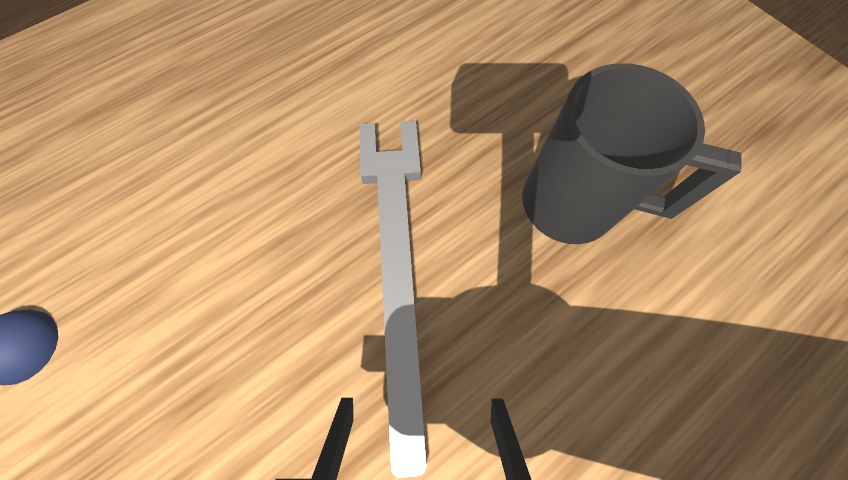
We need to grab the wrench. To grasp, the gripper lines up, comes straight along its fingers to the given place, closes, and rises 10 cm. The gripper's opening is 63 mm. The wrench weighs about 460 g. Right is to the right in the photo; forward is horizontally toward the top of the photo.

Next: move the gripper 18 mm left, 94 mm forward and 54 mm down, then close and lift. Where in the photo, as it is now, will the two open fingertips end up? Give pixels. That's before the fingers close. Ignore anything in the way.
(348, 252) and (442, 253)

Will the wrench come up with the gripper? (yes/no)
yes

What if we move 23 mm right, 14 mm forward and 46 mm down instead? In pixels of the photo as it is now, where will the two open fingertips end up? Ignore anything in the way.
(408, 378) and (516, 379)

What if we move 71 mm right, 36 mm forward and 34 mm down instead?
(491, 337) and (601, 338)

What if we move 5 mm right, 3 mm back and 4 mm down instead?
(365, 414) and (500, 415)

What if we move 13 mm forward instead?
(355, 378) and (489, 379)

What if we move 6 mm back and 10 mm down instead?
(356, 420) and (488, 421)

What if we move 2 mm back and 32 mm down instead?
(363, 408) and (480, 409)

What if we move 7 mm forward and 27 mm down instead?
(363, 391) and (481, 392)

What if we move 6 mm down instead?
(355, 406) and (488, 407)
